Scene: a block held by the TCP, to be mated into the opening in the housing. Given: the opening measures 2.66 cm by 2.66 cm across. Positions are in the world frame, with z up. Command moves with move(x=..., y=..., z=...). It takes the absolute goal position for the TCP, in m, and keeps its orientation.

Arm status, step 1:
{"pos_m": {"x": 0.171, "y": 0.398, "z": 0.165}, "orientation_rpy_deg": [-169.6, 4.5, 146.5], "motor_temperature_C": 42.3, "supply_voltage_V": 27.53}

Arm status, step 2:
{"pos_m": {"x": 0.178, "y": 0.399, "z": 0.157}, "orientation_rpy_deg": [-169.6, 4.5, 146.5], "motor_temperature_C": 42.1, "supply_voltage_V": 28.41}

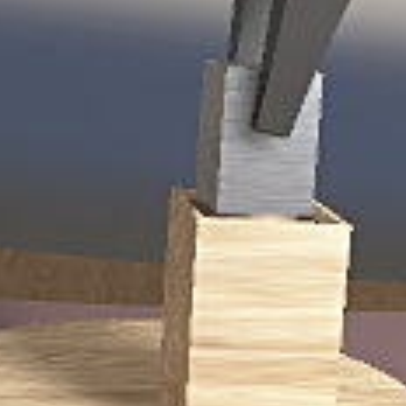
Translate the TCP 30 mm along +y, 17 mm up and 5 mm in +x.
move(x=0.183, y=0.429, z=0.174)
